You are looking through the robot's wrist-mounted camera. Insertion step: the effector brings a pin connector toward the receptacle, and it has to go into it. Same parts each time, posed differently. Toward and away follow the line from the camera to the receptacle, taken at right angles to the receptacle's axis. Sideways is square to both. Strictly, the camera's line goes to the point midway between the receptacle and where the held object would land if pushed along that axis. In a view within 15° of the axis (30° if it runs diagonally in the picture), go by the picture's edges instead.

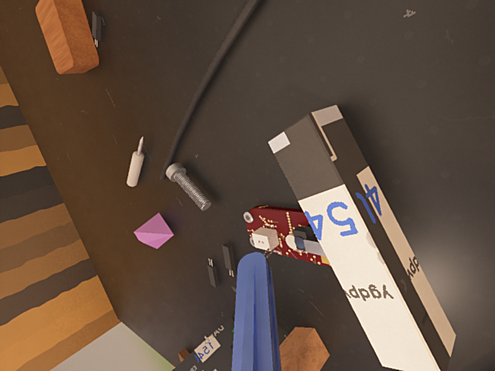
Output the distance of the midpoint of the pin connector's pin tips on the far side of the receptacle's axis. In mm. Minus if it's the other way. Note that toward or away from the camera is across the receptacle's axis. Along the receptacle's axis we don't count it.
-7.7

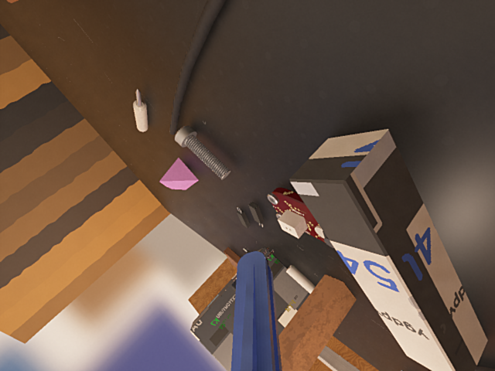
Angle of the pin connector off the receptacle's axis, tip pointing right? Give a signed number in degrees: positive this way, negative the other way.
-2.1
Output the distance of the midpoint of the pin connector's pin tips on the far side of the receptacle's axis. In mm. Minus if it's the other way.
1.9

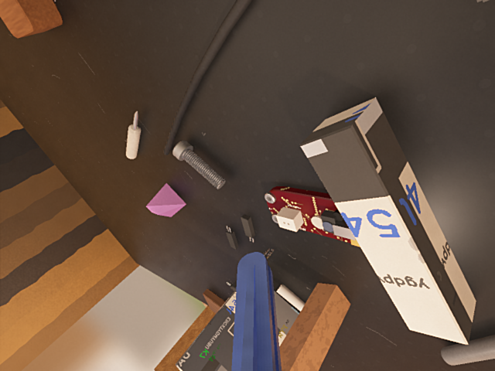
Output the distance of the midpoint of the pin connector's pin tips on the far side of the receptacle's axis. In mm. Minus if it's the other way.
-1.7

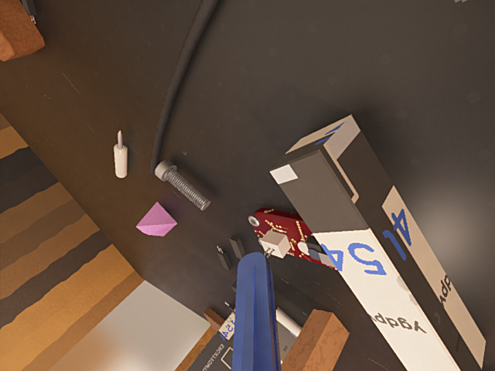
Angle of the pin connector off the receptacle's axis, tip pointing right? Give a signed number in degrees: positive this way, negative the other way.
0.0
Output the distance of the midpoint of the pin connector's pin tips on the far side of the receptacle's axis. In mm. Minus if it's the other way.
0.0

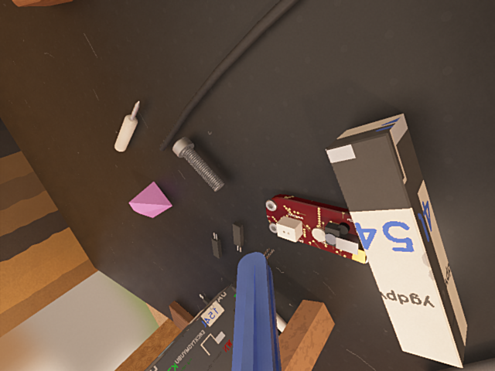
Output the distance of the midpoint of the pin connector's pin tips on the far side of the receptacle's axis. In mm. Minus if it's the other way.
0.0
